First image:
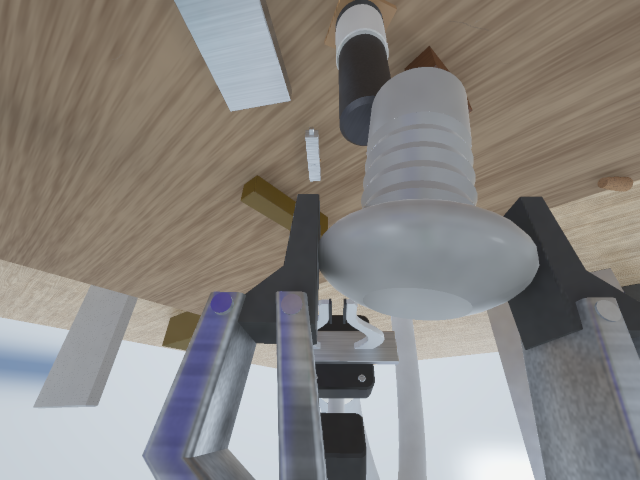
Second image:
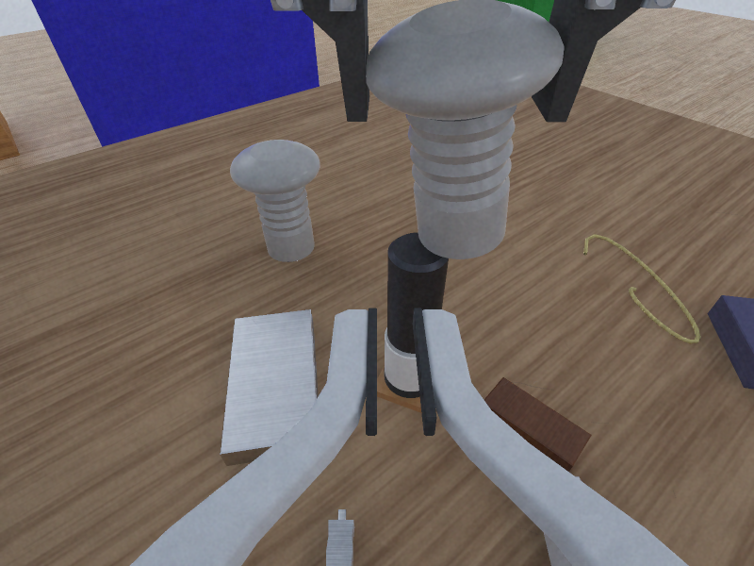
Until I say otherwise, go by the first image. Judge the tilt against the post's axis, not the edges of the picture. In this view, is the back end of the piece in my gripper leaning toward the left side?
Yes

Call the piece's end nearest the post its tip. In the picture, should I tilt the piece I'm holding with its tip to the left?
Yes

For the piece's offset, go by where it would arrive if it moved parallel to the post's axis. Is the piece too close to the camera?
Yes.

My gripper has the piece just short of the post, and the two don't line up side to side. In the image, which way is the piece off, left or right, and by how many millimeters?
Right, 19.6 mm
